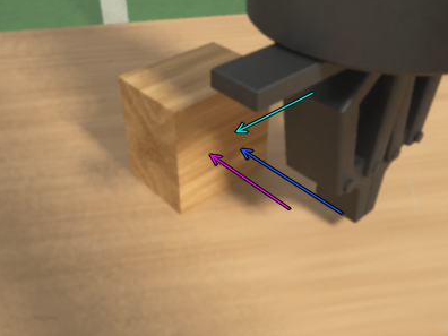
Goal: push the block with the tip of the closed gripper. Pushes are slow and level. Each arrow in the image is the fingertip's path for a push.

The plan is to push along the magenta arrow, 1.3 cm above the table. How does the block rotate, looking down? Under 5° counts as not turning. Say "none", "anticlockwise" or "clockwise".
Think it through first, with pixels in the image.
The push goes from [289, 208] to [211, 155].
In the image, it goes mostly left.
The center of mass is at [197, 124]. Projected to the push's height, it's at [198, 146].
The push's line passes through the center of mass.
Pushing left, through the center of mass, slides it with almost no turn.
Answer: none
